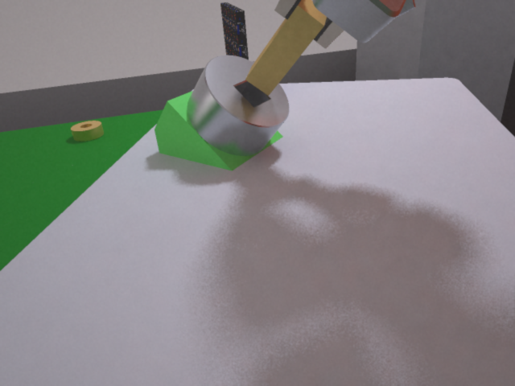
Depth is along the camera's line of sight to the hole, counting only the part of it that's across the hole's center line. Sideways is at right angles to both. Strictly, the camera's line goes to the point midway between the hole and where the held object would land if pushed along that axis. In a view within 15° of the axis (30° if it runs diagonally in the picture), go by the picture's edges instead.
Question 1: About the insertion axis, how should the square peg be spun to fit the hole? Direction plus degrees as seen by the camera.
CW 24°
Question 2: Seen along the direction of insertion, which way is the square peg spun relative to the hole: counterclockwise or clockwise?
It's spun counterclockwise.
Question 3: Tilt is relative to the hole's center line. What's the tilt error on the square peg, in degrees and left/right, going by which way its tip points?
3° left
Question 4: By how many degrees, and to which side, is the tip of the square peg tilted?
3° to the left
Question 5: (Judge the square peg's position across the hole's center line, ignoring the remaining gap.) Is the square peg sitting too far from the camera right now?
Yes
